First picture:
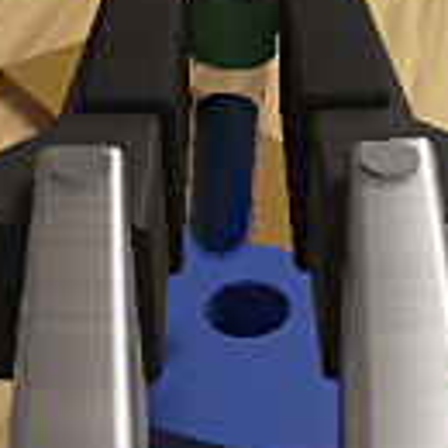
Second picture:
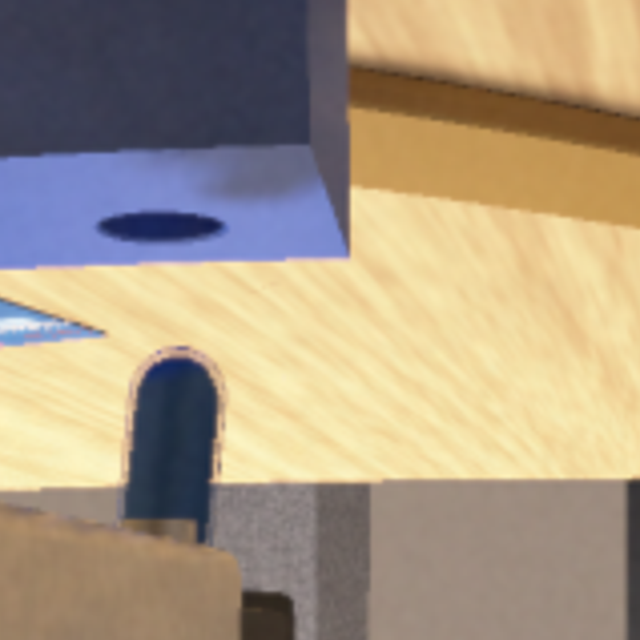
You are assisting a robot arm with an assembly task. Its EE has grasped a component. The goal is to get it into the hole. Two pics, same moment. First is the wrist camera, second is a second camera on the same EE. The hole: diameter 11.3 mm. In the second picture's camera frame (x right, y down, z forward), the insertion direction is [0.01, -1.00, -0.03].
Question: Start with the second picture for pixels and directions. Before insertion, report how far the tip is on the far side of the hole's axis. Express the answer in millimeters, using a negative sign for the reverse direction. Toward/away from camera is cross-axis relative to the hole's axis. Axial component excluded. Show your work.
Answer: The second picture: tip at (182, 348), hole at (161, 228)
The first picture: tip at (217, 252), hole at (246, 308)
Let g be the gap along the axis, d the offset away from the second picture's camera, and s the offset to the right in the second picture
s ≈ 1.9 mm
In the second picture it looks 10.4 mm out along the axis: 0.97 g + 0.24 d = 10.4
In the first picture it looks -3.4 mm across the axis (right is positive): 0.51 d - 0.86 s = -3.4
Solving: g = 11.6 mm, d = -3.5 mm
So: -3.5
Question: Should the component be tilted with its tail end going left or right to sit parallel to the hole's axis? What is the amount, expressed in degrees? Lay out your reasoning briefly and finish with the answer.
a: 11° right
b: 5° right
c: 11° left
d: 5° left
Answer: Tip at (182, 348)
10 mm back along its center line: (171, 461)
If it were straight, that would be at (181, 461)
The difference has a component of 10.0 px left
At about 11.58 px/mm, that's 10.0 / 11.58 = 0.9 mm
Its tail end leans asin(0.9 / 10) = 5° that way, so its tip points right
So: b
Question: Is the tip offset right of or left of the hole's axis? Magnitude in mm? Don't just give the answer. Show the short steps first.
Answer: Tip at (182, 348), hole at (161, 228)
Gap along the axis ≈ 11.7 mm
Pushed straight in, it lands at (183, 219)
Its miss has a component of 21.6 px right
Scale that way ≈ 11.28 px/mm
Offset = 21.6 / 11.28 = 1.9 mm
So: 1.9 mm right
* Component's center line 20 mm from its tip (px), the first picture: (225, 126)
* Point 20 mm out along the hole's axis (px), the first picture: (243, 190)
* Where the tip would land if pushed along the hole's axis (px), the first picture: (220, 318)
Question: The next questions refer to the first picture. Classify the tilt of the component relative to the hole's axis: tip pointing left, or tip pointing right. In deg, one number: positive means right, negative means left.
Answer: -4
